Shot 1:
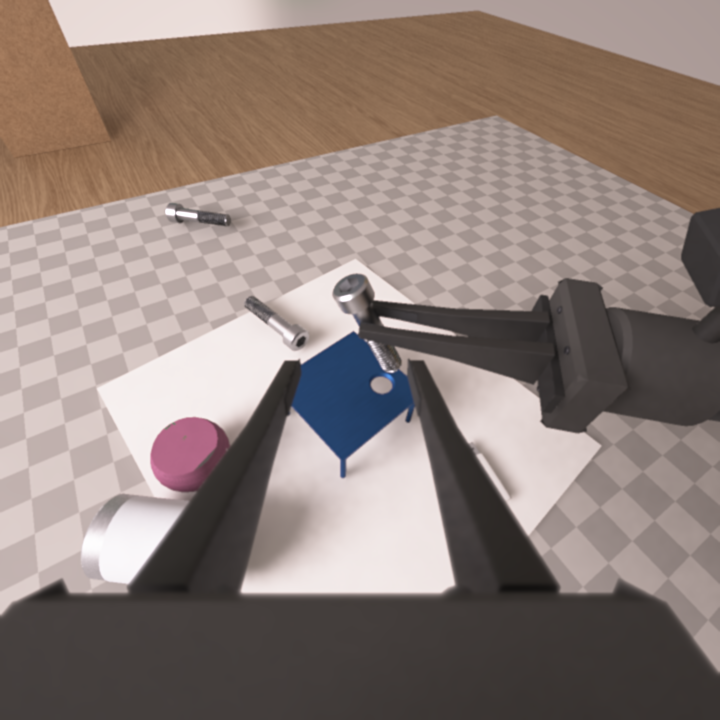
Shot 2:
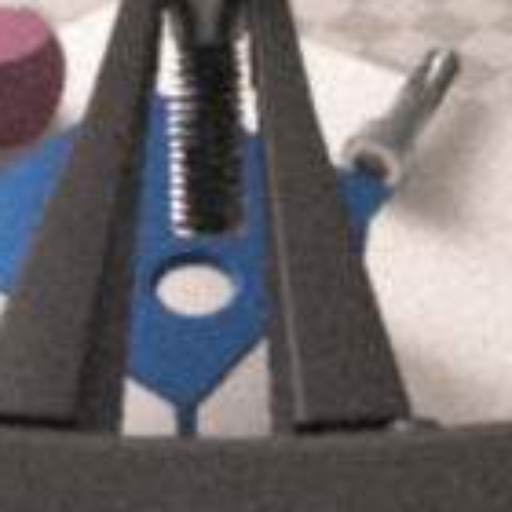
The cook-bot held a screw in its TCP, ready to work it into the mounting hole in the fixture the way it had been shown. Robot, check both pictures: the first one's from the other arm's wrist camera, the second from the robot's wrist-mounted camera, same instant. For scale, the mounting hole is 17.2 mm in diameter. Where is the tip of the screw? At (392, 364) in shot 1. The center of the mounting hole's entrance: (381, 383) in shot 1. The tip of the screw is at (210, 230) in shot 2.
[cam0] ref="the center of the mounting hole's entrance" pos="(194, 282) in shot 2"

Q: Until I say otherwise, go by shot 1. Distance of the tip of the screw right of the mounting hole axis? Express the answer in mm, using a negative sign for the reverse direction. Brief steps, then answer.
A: Tip at (392, 364), mounting hole at (381, 383)
Gap along the axis ≈ 21.5 mm
Pushed straight in, it lands at (389, 380)
Its miss has a component of 7.5 px right
Scale that way ≈ 1.25 px/mm
Offset = 7.5 / 1.25 = 6.0 mm
Final answer: 6.0
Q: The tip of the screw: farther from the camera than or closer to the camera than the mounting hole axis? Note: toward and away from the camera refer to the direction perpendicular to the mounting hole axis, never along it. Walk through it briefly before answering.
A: Shot 1: tip at (392, 364), mounting hole at (381, 383)
Shot 2: tip at (210, 230), mounting hole at (194, 282)
Let g be the gap along the axis, d the offset away from shot 1's camera, and s the offset to the right in shot 1
s ≈ 6.0 mm
In shot 1 it looks 15.1 mm out along the axis: 0.57 g + 0.82 d - 0.01 s = 15.1
In shot 2 it looks 10.8 mm out along the axis: 0.7 g - 0.01 d - 0.71 s = 10.8
Solving: g = 21.6 mm, d = 3.5 mm
Final answer: farther
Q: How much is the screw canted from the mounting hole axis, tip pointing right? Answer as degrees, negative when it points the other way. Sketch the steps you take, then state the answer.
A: Tip at (392, 364)
50 mm back along its center line: (367, 319)
If it were straight, that would be at (400, 318)
The difference has a component of 32.9 px left
At about 1.5 px/mm, that's 32.9 / 1.5 = 21.9 mm
Its back end leans asin(21.9 / 50) = 26° that way, so its tip points right
Final answer: 26
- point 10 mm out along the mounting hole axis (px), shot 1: (382, 375)
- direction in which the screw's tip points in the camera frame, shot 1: [0.40, 0.62, 0.68]
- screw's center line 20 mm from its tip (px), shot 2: (208, 135)
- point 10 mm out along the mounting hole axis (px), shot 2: (194, 250)
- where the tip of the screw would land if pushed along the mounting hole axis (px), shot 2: (210, 301)
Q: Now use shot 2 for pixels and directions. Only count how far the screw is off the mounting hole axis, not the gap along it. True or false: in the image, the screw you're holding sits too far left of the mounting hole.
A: False
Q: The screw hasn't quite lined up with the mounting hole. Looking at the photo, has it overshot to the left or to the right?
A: It has overshot to the right.
